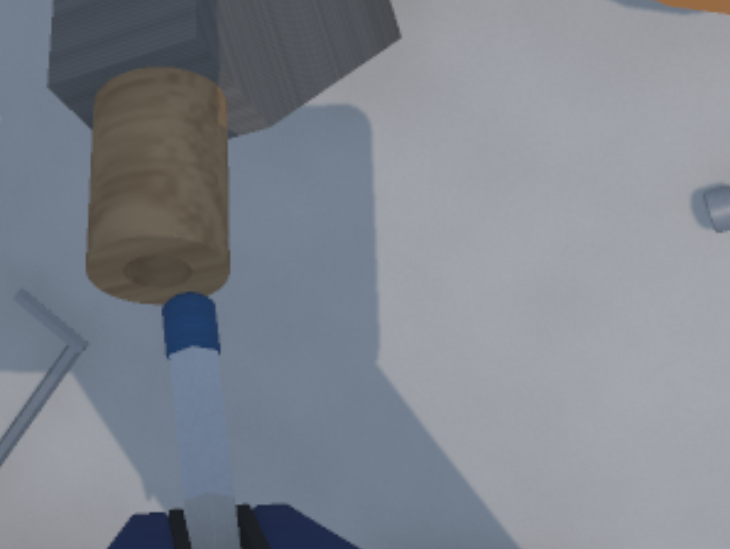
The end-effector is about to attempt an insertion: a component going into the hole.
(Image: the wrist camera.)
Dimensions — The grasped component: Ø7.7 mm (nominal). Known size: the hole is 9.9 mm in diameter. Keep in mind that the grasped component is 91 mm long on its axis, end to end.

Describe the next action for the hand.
Tilt the component's back end 5.4 deg to the left and 3.0 deg away from the viewer, pivoting on its leading end. Shift the component 4 mm to the left. Then slide it straight in.
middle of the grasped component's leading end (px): (187, 302)
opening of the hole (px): (157, 271)
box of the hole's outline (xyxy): [123, 255, 191, 287]
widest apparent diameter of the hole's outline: 68 px
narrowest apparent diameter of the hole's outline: 32 px
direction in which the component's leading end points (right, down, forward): [-0.05, -0.82, 0.58]
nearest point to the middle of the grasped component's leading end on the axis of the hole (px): (157, 300)
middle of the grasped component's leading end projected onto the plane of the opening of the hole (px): (188, 273)
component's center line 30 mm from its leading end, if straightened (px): (187, 506)
